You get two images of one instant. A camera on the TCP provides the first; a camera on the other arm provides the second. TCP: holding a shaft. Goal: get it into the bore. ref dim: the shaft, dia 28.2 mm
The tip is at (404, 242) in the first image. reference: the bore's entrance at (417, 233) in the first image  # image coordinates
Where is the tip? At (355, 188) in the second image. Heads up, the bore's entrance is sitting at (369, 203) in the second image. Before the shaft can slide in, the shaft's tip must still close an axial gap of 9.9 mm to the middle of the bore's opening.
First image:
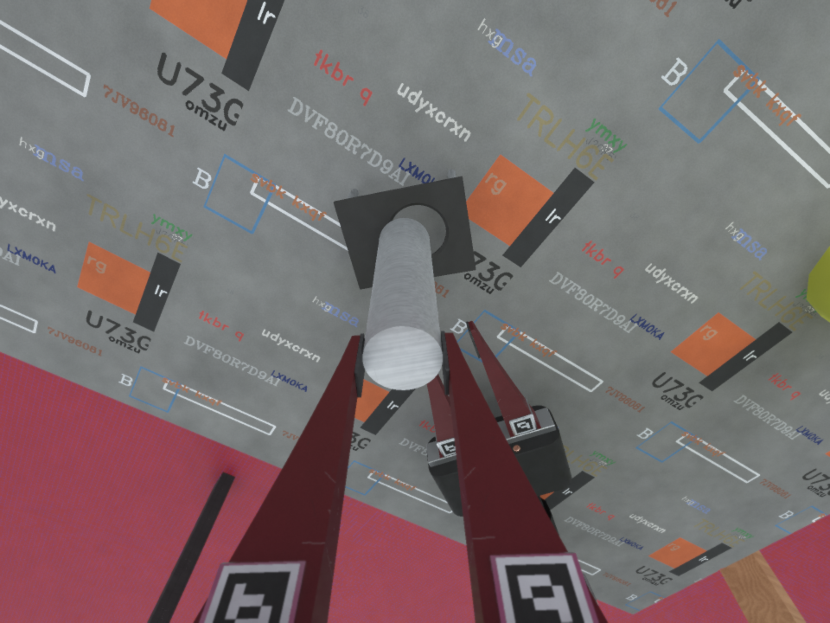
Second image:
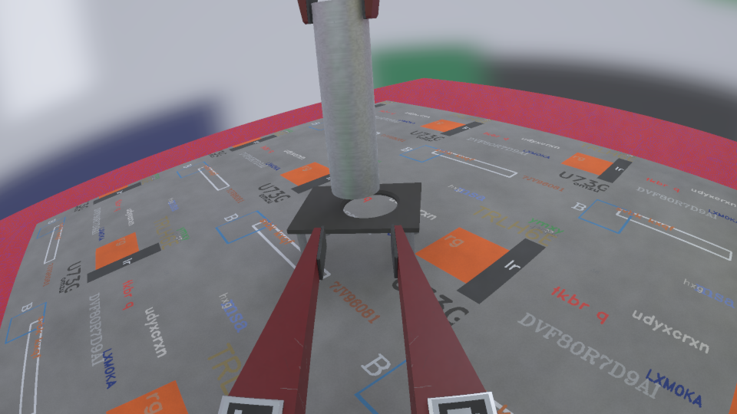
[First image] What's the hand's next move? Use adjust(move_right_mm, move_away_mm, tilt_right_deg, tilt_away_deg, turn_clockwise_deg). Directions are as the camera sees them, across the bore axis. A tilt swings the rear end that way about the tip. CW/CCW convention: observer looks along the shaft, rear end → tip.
adjust(7.0, -2.0, -3, 0, 0)
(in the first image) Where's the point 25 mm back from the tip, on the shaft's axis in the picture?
(404, 261)
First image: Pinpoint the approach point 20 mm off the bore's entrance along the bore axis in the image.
(416, 247)
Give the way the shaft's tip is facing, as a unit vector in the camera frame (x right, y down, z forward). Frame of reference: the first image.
[-0.01, -0.53, 0.85]
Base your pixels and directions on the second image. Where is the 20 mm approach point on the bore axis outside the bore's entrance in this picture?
(366, 171)
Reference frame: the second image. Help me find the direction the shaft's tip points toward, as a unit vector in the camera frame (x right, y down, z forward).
[0.07, 0.87, 0.48]
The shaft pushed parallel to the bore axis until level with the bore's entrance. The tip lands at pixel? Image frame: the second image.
(357, 203)
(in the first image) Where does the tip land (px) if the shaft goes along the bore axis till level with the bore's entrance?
(405, 235)
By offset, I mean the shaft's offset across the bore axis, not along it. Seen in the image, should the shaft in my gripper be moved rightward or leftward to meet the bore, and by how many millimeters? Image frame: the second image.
Rightward, 7.1 mm
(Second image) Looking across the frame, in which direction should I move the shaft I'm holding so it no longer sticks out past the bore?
To the right.
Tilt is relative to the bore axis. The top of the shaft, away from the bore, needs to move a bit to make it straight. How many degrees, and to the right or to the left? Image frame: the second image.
2° to the left
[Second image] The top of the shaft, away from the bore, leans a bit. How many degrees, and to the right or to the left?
2° to the right
